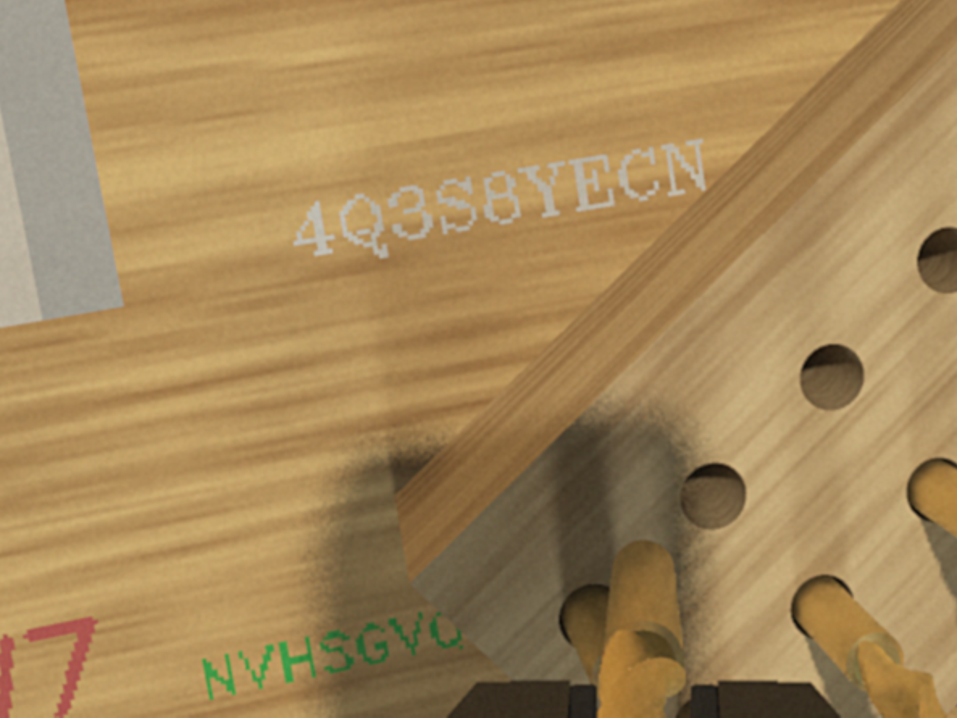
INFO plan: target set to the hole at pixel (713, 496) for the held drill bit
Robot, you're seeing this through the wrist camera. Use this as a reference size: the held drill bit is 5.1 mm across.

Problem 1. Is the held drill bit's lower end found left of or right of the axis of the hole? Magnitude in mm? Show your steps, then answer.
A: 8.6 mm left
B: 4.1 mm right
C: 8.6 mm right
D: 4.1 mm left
Leading end at (643, 569), hole at (713, 496)
Gap along the axis ≈ 9.9 mm
Pushed straight in, it lands at (620, 535)
Its miss has a component of 93.4 px left
Scale that way ≈ 10.87 px/mm
Offset = 93.4 / 10.87 = 8.6 mm
Answer: A
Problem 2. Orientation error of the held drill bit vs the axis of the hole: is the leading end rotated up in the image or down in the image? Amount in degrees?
Down, 8°
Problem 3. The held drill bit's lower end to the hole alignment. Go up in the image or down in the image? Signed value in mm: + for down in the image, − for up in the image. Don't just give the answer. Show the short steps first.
Leading end at (643, 569), hole at (713, 496)
Gap along the axis ≈ 9.9 mm
Pushed straight in, it lands at (620, 535)
Its miss has a component of 33.2 px down in the image
Scale that way ≈ 10.87 px/mm
Offset = 33.2 / 10.87 = 3.1 mm
Answer: -3.1
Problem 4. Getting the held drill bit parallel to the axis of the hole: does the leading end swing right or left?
Left
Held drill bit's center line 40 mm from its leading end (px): (643, 700)
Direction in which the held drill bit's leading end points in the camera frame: [0.00, 0.04, 1.00]
